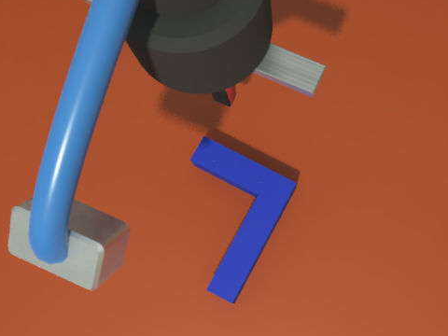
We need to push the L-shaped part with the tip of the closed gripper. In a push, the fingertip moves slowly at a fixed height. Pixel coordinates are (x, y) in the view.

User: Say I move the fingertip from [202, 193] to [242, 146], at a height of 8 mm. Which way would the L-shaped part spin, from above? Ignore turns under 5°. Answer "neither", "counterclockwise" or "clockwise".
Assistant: clockwise
